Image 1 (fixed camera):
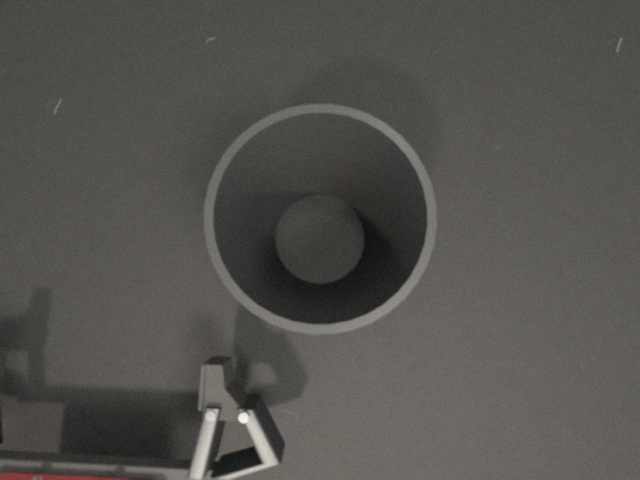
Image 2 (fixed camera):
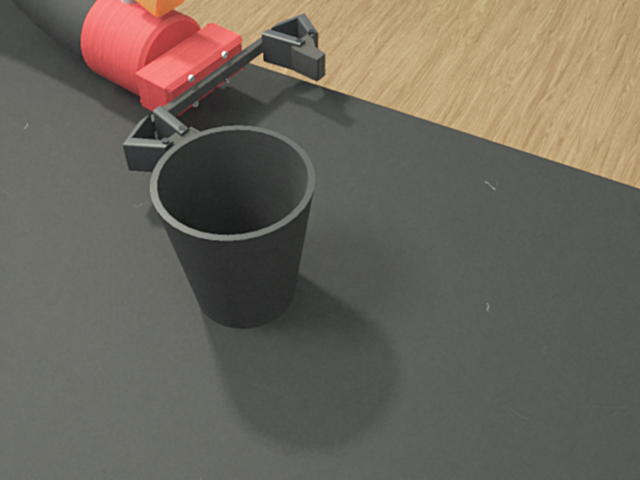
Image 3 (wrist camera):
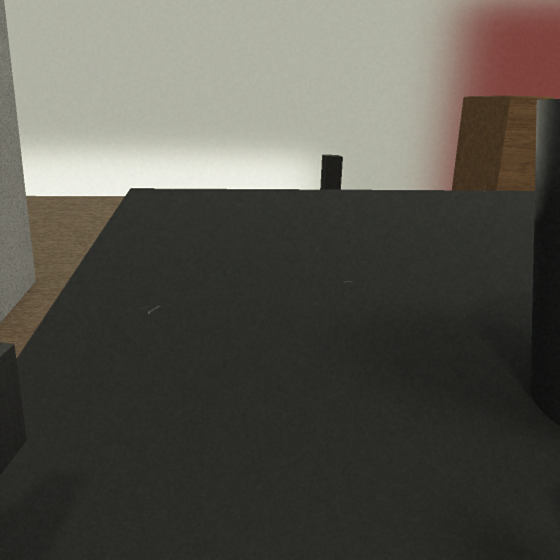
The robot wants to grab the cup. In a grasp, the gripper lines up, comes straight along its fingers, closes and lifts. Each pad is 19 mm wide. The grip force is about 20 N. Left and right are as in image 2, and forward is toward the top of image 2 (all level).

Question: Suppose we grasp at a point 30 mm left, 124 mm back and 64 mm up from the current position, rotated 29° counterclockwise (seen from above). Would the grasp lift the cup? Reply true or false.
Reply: false
